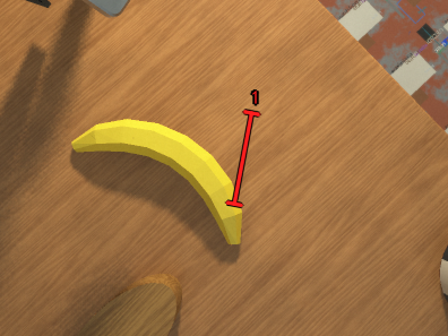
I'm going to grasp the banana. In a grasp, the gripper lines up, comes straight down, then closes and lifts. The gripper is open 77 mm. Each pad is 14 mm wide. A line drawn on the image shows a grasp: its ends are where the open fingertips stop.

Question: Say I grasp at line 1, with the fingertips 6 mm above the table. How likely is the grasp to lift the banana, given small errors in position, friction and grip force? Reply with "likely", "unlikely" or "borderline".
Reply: unlikely
